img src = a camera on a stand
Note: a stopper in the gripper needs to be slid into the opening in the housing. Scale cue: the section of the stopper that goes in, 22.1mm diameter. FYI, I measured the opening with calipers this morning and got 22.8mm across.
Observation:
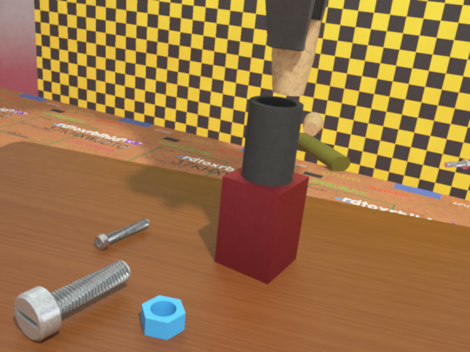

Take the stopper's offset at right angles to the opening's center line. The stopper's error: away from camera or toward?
Toward the camera.
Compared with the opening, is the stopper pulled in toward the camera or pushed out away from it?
Pulled in
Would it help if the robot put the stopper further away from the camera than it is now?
Yes
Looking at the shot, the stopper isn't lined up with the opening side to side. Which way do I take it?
Left
